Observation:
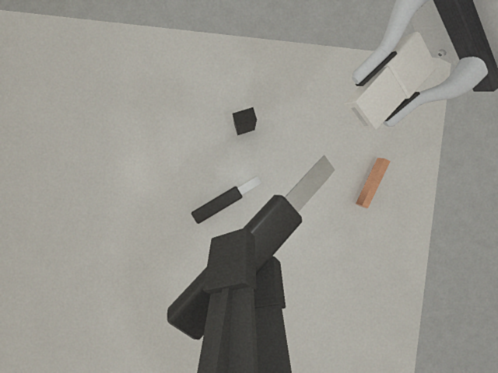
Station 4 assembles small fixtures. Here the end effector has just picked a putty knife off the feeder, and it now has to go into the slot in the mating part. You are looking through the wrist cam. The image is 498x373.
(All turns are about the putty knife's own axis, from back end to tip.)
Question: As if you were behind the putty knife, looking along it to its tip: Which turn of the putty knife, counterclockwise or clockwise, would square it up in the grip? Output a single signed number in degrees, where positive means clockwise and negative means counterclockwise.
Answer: 21.8
